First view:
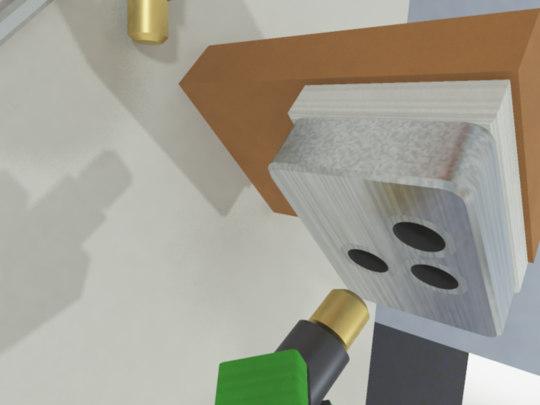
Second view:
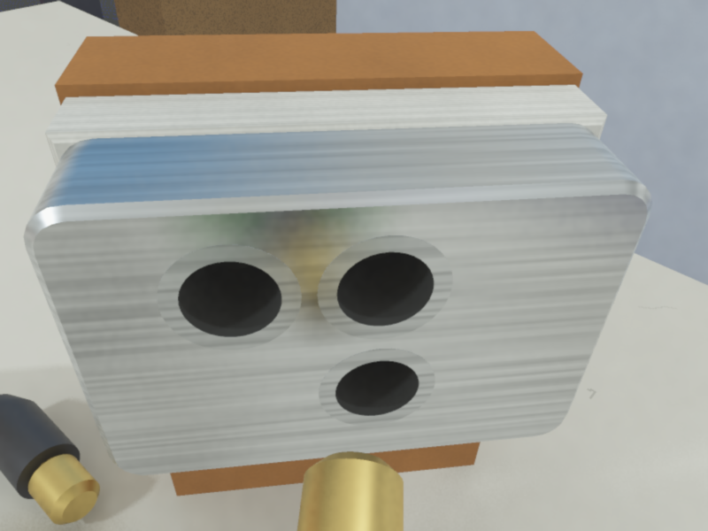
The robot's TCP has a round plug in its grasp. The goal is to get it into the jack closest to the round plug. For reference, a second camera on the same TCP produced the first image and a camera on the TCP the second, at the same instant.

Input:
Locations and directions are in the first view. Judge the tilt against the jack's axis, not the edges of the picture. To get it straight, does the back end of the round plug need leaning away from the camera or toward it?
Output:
Away from the camera
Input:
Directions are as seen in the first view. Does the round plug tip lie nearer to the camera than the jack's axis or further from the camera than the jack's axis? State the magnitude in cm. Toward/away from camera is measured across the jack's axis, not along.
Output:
0.65 cm nearer
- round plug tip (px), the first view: [353, 300]
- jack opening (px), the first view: [367, 260]
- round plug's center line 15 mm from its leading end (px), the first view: [320, 344]
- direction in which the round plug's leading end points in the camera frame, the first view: [0.62, -0.64, 0.45]
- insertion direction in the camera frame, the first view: [0.46, -0.79, 0.40]
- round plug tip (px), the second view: [354, 467]
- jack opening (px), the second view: [377, 389]
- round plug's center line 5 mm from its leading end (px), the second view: [351, 508]
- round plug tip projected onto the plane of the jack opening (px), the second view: [340, 376]
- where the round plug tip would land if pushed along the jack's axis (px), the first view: [373, 253]
